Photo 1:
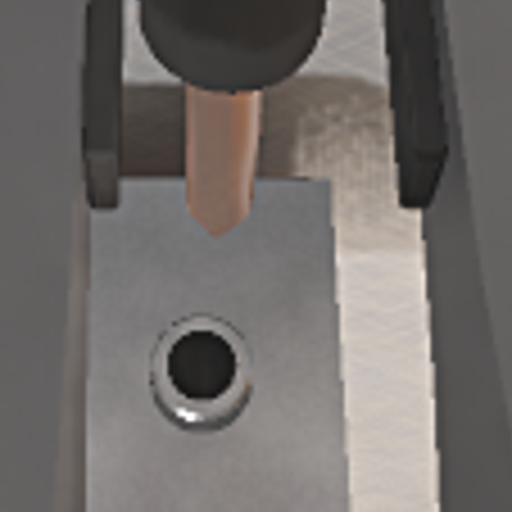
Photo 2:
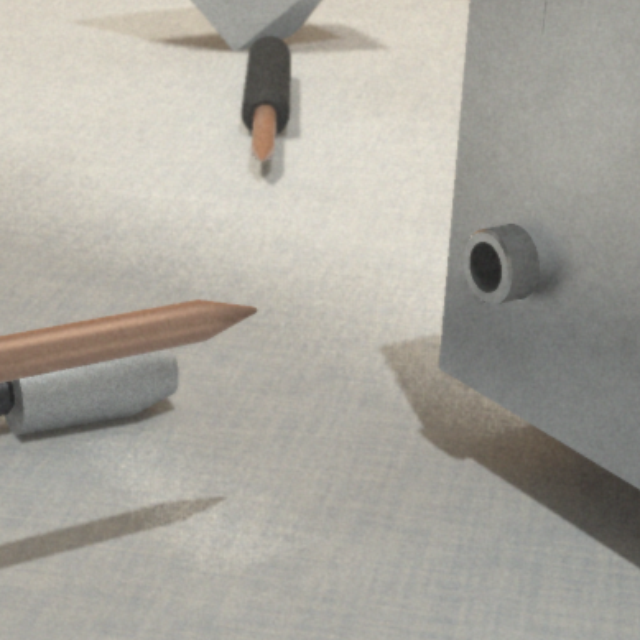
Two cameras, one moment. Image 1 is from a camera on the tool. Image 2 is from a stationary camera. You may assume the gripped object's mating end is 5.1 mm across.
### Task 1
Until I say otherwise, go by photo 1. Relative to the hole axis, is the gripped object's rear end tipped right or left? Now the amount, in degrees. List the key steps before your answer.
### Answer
Leading end at [217, 233]
30 mm back along its center line: [227, 66]
If it were straight, that would be at [226, 66]
The difference has a component of 1.2 px right
At about 15.15 px/mm, that's 1.2 / 15.15 = 0.1 mm
Its rear end leans asin(0.1 / 30) = 0° that way
Answer: 0°
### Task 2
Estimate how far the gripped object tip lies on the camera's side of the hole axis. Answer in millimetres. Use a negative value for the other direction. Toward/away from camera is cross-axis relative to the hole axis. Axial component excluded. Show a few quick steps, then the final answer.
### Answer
Photo 1: leading end at [217, 233], hole at [201, 365]
Photo 2: leading end at [255, 309], hole at [485, 267]
Let g be the gap along the axis, d the offset away from photo 1's camera, and s the offset to the right in photo 1
s ≈ 0.8 mm
In photo 1 it looks 10.0 mm out along the axis: 0.28 g + 0.96 d - 0.01 s = 10.0
In photo 2 it looks 28.3 mm out along the axis: 0.79 g + 0.29 d + 0.53 s = 28.3
Solving: g = 35.2 mm, d = 0.1 mm
Answer: -0.1
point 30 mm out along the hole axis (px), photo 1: [206, 256]
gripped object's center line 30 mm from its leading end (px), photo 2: [25, 354]
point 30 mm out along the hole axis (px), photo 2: [294, 304]
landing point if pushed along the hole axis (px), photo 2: [481, 265]
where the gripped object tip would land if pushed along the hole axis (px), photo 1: [209, 365]
